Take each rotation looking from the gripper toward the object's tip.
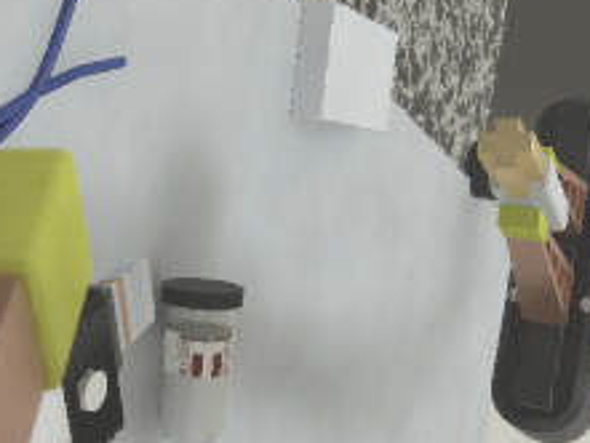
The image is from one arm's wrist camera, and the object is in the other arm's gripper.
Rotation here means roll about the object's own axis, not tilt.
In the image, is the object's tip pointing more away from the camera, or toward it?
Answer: Toward
